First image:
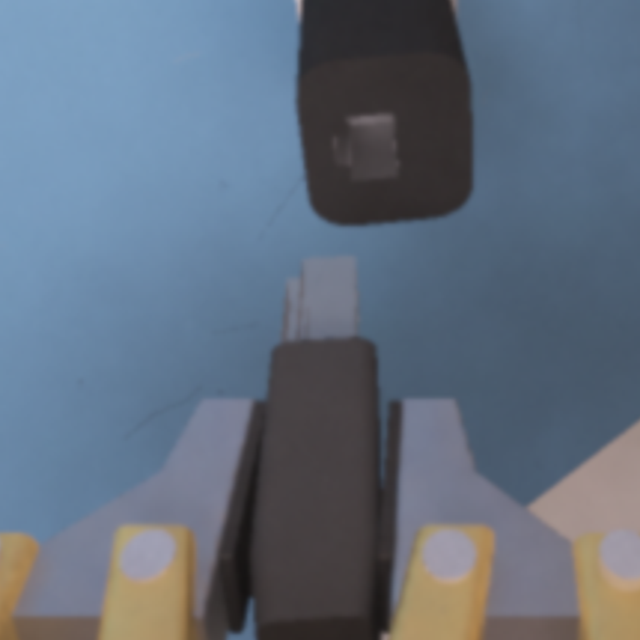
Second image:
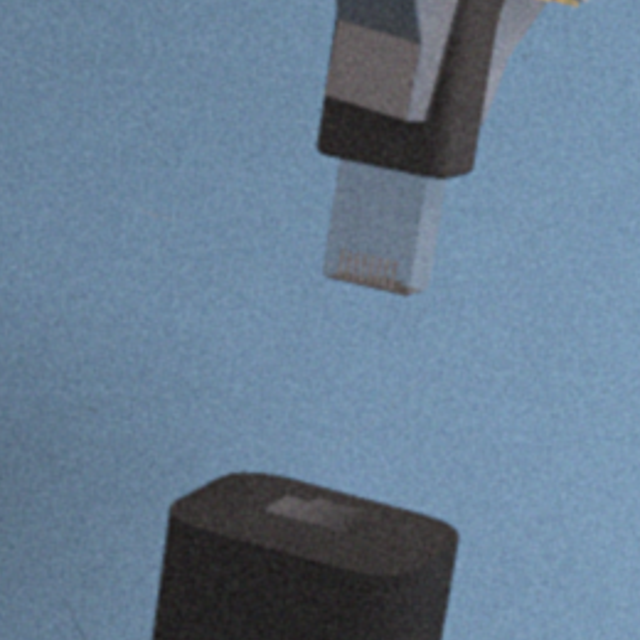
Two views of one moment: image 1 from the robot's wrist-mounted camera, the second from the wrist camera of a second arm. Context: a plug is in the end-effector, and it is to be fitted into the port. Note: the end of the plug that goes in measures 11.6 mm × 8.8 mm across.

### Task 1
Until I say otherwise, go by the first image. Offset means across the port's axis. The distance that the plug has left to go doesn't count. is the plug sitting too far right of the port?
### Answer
no
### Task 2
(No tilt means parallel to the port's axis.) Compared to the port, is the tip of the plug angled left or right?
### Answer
Right.
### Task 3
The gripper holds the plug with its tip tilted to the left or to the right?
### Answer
The tip is tilted to the right.
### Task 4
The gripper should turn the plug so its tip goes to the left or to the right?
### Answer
So the tip goes to the left.
